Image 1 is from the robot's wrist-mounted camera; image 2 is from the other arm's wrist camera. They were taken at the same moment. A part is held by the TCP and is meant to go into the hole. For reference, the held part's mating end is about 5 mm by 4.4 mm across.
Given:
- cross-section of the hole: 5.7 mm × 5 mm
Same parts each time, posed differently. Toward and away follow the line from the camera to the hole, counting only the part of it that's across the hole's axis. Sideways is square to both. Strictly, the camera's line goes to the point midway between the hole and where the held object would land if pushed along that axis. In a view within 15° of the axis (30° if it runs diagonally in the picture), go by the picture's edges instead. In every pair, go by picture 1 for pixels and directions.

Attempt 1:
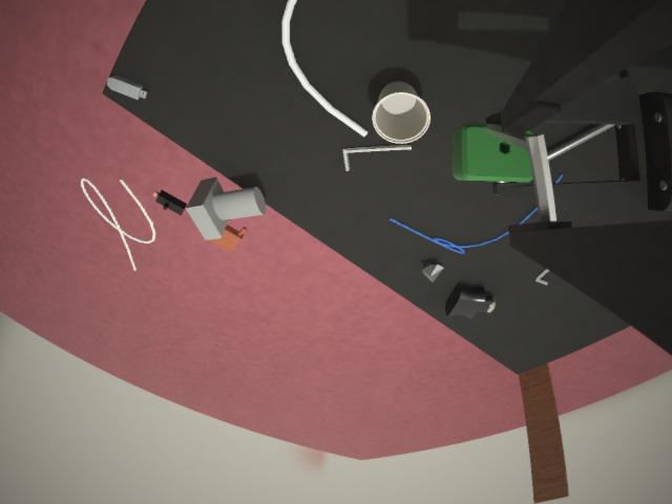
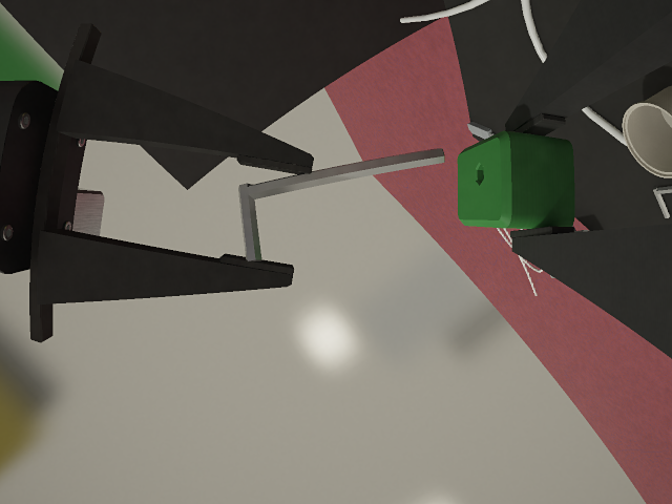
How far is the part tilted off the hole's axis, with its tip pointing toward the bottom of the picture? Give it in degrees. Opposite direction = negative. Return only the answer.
-8
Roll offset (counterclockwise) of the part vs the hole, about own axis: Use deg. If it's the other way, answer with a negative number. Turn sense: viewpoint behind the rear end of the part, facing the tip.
15
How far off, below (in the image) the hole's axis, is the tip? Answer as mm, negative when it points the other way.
-9.1
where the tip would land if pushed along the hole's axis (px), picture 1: x=484, y=131
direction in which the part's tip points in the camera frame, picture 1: [0.20, -0.38, 0.90]

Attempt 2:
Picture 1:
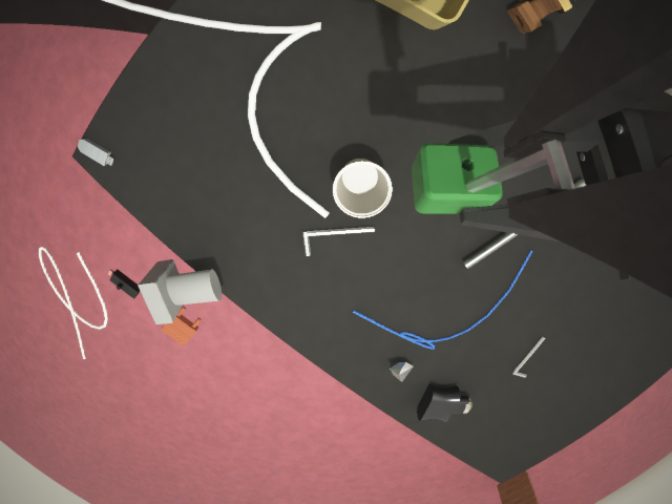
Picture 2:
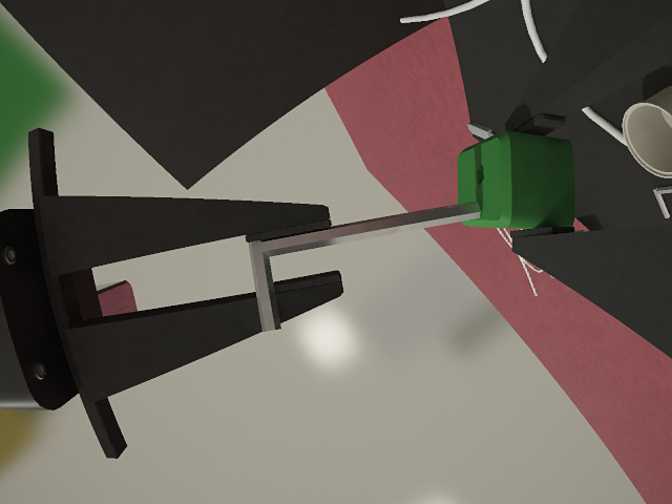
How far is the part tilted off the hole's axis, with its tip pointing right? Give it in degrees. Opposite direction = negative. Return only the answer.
-1
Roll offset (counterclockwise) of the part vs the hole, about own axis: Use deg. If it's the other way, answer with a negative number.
16
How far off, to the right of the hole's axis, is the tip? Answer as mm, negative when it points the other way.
0.1
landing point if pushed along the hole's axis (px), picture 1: x=470, y=187
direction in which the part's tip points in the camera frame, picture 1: [-0.01, -0.02, 1.00]

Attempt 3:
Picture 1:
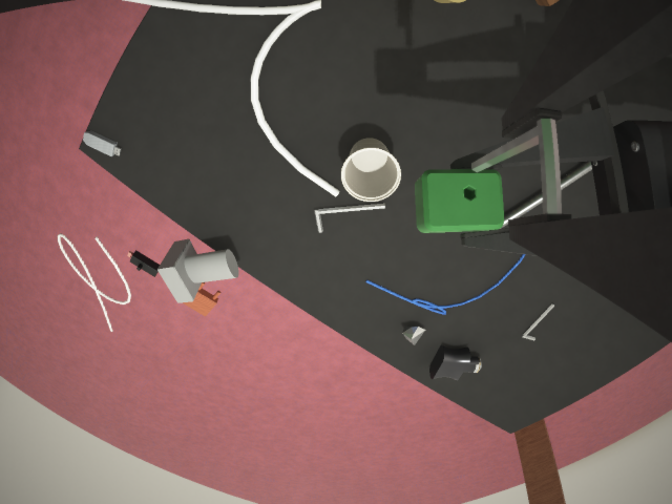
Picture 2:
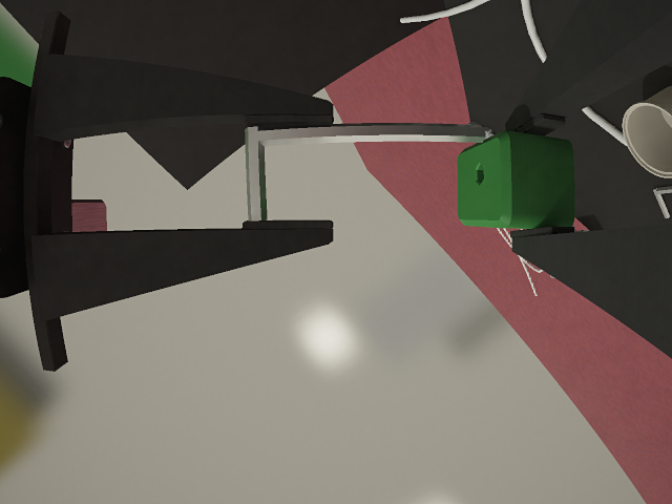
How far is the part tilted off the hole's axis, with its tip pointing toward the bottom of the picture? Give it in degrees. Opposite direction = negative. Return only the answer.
-2
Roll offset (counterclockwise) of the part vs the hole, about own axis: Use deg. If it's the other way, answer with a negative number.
-1
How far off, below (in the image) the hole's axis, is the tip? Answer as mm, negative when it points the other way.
-7.9
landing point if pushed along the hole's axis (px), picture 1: x=476, y=166
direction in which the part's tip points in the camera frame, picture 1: [0.06, -0.07, 1.00]

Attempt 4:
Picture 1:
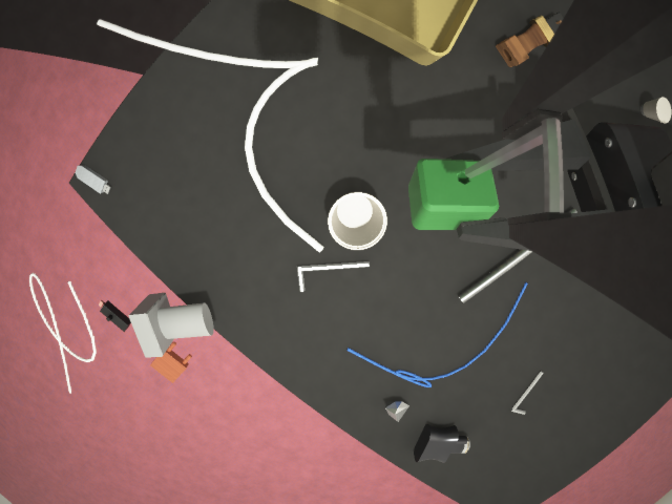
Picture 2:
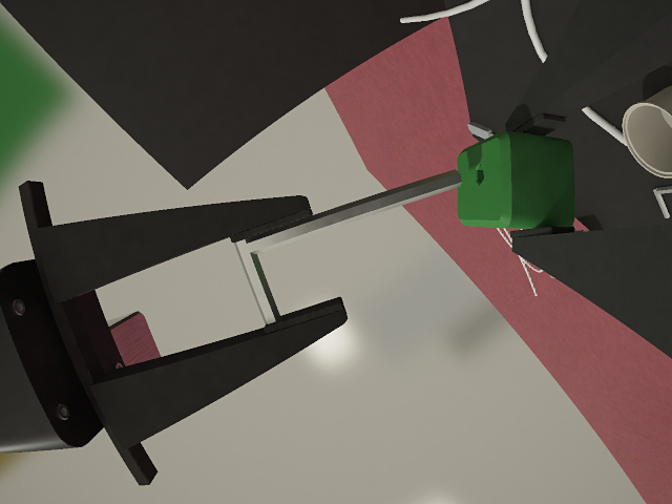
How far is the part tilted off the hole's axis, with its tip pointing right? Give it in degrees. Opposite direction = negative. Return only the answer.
-11
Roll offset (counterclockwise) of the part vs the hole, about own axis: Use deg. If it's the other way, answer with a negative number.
-4
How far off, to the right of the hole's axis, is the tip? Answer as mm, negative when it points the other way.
1.1
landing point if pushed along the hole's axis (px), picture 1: x=464, y=180
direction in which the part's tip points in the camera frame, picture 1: [-0.01, -0.02, 1.00]

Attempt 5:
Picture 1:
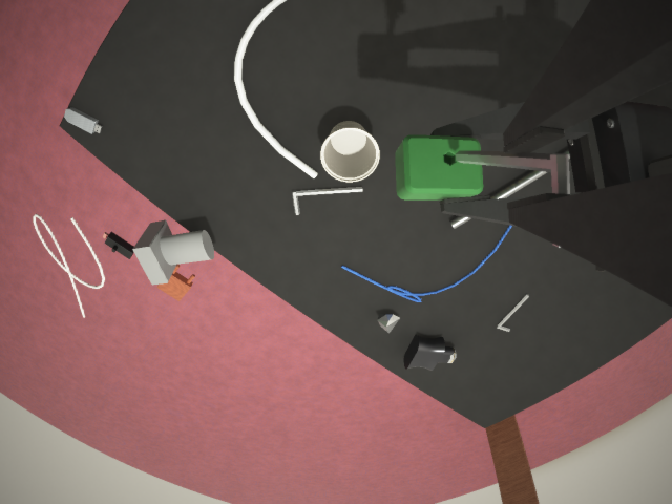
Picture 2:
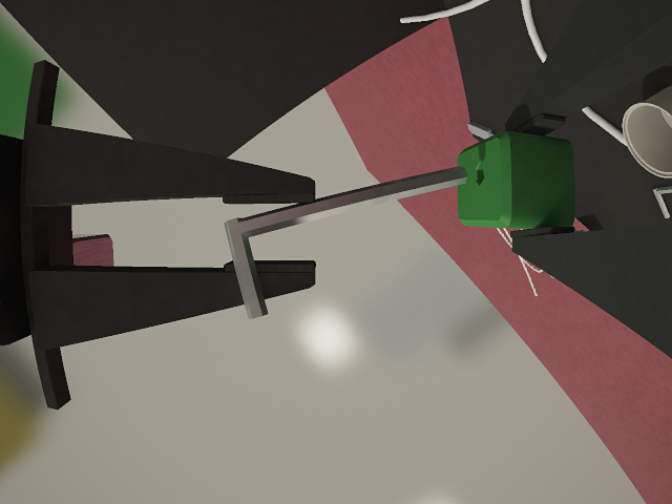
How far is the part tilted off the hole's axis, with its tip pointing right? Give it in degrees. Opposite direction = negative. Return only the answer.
-6
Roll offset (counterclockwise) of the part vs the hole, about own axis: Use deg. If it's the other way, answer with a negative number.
9
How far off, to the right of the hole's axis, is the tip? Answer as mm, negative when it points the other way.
2.4
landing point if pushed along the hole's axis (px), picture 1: x=455, y=159
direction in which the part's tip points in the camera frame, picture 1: [-0.12, -0.26, 0.96]
